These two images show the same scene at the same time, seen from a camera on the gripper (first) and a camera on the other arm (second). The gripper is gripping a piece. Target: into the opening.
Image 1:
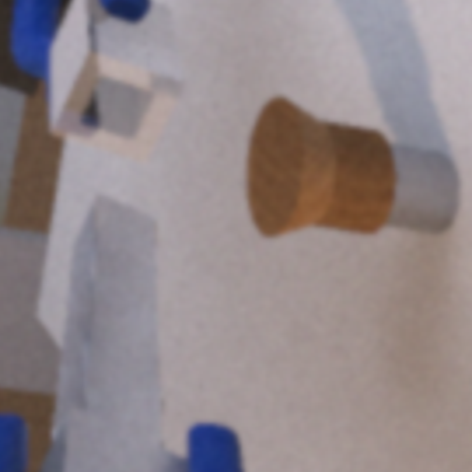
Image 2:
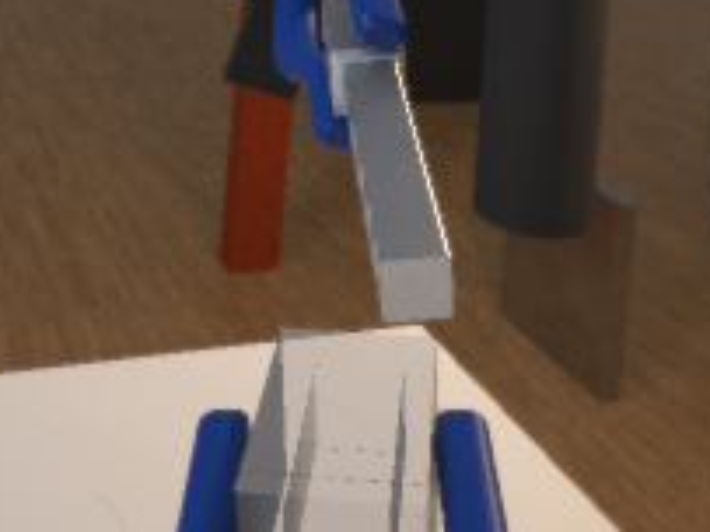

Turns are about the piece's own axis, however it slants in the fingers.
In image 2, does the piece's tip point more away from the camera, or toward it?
Toward
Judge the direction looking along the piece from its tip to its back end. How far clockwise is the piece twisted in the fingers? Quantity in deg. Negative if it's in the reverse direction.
-24
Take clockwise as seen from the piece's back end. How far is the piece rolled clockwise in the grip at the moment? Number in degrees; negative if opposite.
24
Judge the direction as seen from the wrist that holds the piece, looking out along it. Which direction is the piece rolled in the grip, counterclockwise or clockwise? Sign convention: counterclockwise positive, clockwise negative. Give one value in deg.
-24
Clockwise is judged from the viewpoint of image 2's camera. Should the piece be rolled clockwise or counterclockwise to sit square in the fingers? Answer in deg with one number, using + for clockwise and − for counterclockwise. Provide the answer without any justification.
24
